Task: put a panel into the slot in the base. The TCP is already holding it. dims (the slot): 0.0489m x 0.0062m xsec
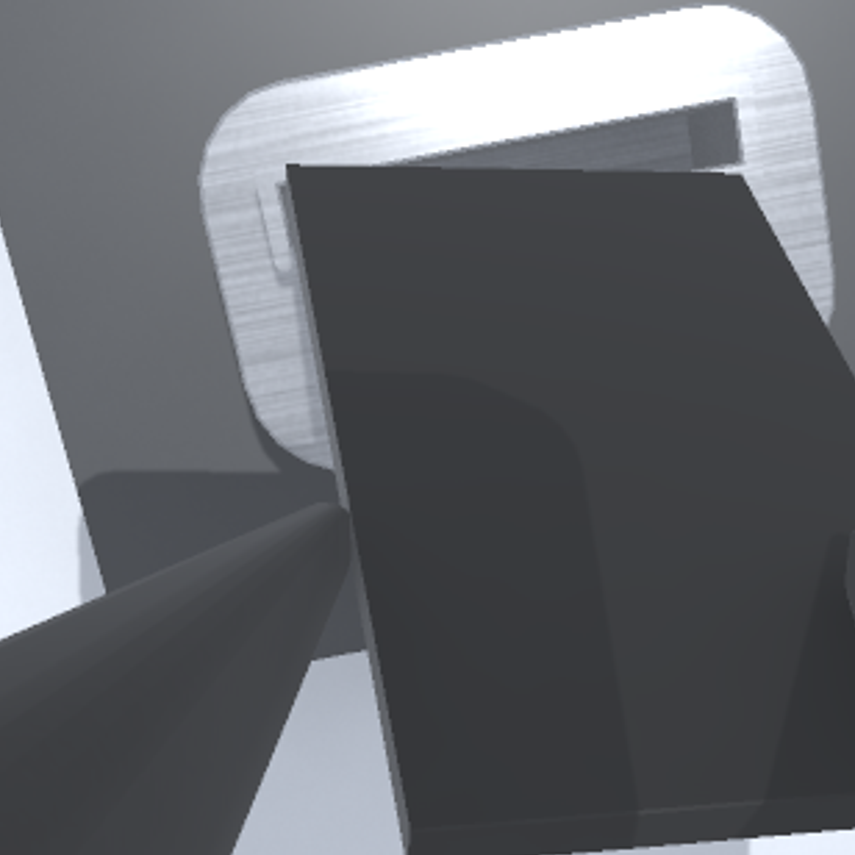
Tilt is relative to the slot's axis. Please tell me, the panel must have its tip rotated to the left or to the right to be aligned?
To the right.
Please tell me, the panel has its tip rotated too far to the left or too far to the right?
Too far to the left.
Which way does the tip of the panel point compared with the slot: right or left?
Left
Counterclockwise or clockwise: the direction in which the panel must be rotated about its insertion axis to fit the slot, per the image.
counterclockwise
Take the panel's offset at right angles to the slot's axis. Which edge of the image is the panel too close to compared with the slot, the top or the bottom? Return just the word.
bottom
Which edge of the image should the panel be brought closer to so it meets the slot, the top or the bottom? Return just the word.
top
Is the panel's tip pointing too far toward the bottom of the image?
No
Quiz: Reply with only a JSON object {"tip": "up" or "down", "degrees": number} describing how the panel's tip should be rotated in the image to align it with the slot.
{"tip": "down", "degrees": 29}
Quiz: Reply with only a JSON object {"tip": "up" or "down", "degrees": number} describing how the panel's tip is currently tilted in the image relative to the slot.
{"tip": "up", "degrees": 29}
